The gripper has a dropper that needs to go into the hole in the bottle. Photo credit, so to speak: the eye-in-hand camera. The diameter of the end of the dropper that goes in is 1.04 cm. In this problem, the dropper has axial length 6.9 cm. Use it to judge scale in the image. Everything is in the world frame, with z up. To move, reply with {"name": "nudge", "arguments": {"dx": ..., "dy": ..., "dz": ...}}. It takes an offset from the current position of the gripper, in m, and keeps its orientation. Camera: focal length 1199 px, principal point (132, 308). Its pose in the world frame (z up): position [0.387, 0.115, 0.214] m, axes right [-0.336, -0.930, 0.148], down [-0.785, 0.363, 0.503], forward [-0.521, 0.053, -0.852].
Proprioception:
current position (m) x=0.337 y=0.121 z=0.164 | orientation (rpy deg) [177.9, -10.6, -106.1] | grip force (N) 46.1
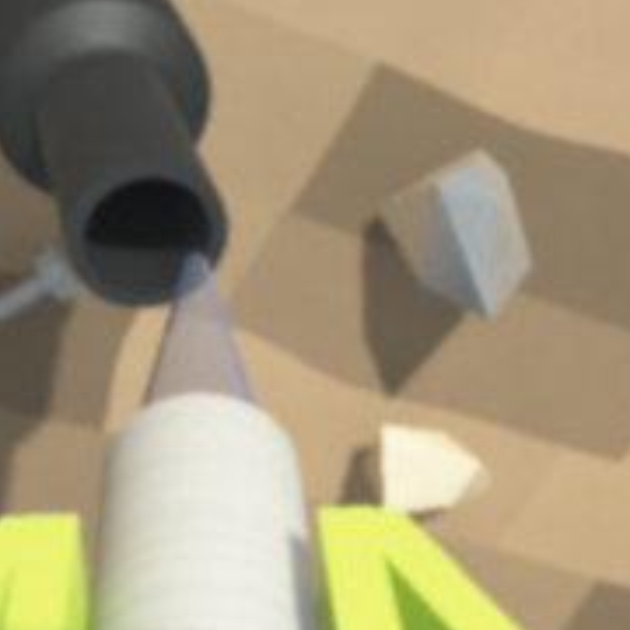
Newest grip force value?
46.1 N
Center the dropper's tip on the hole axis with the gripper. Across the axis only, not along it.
{"name": "nudge", "arguments": {"dx": 0.000, "dy": 0.003, "dz": 0.000}}
